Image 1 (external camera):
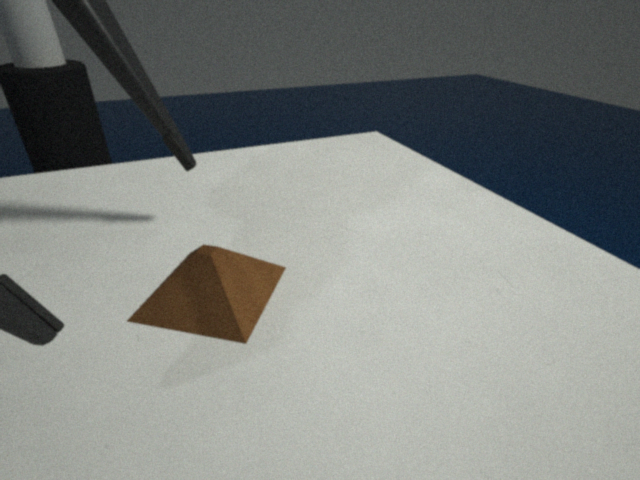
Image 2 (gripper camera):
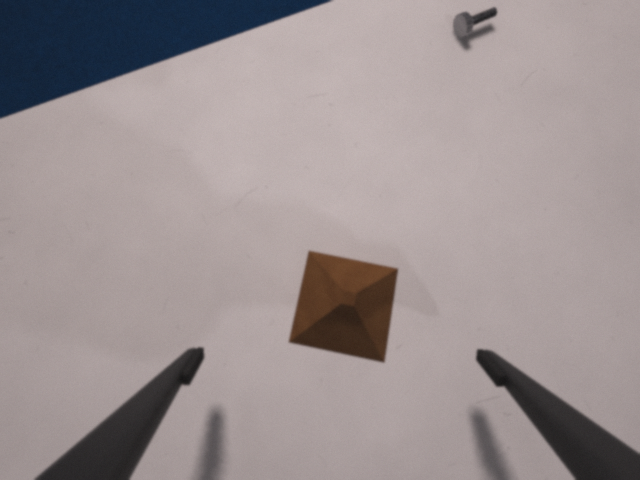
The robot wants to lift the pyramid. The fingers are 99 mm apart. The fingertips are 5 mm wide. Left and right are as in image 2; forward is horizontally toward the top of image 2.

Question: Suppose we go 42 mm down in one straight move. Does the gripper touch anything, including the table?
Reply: Yes
